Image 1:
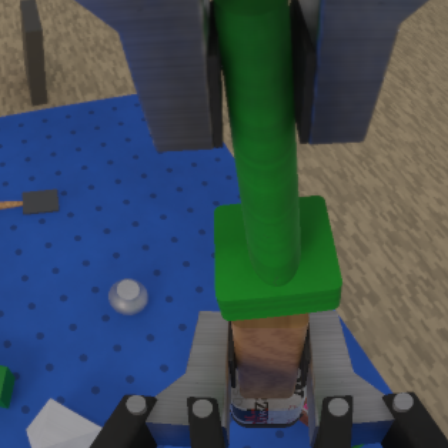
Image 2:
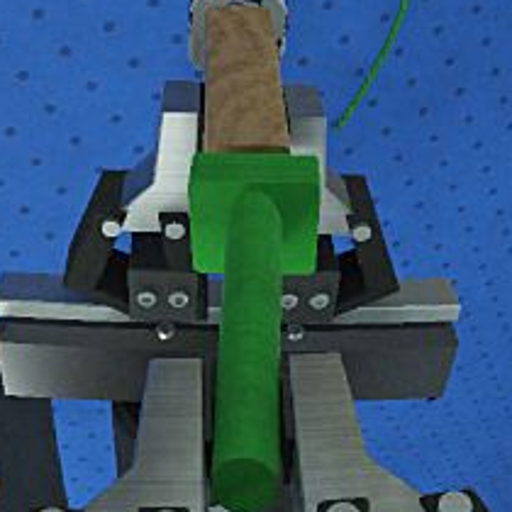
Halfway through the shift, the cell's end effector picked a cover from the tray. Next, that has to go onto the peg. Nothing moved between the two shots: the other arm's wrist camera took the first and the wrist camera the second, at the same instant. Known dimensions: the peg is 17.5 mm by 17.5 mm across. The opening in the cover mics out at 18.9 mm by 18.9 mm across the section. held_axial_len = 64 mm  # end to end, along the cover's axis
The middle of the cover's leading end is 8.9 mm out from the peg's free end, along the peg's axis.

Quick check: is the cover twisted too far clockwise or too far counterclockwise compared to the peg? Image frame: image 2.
counterclockwise
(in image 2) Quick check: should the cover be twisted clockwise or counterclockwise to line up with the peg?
clockwise
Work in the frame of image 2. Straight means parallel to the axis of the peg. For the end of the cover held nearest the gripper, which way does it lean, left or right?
left
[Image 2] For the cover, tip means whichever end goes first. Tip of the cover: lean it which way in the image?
Left
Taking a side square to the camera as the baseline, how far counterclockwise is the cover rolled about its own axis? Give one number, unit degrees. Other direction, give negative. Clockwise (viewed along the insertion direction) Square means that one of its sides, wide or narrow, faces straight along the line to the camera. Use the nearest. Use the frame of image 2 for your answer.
1
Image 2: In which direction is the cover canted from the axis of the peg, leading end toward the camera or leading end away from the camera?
away
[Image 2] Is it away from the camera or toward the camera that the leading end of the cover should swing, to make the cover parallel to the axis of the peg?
toward
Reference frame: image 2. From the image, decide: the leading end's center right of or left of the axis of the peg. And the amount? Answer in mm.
1.5 mm right
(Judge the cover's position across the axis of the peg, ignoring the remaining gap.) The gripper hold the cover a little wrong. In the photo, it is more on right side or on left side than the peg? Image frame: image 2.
Right side
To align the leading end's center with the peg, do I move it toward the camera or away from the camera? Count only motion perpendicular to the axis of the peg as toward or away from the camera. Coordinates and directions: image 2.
away
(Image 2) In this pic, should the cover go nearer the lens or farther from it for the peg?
Farther
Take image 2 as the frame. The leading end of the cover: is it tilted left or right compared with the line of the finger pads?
right
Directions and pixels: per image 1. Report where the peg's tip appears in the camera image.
[269, 294]
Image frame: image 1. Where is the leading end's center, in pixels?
[276, 267]
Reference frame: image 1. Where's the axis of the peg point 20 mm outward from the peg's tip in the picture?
[271, 245]
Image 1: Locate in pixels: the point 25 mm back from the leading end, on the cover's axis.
[268, 190]
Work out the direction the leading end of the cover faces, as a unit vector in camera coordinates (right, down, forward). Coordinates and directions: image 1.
[0.07, 0.76, 0.65]
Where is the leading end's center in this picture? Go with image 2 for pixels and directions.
[255, 200]
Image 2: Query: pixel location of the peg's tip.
[246, 177]
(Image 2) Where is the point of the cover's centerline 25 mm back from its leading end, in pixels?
[251, 294]
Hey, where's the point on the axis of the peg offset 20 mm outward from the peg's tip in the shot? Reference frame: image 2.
[250, 246]
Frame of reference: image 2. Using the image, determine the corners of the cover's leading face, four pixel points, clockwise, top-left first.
[191, 151], [319, 153], [313, 244], [196, 242]
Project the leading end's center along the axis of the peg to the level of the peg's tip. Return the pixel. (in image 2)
[253, 171]
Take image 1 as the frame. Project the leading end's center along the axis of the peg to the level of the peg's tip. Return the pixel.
[275, 287]
